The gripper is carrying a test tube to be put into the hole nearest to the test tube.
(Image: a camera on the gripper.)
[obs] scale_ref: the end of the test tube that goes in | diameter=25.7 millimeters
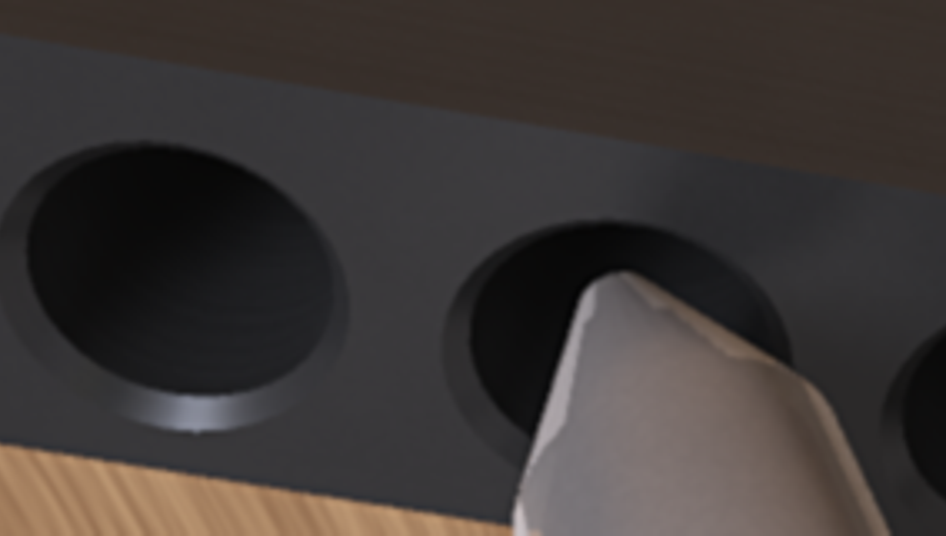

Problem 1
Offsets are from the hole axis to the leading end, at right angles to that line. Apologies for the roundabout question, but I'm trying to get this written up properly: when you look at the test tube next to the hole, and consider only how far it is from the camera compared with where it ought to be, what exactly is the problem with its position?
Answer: It's too close to the camera
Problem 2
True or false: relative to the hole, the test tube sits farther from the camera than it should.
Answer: False
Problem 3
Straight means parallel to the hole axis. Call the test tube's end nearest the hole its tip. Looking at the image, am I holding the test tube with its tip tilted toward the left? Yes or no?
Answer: Yes
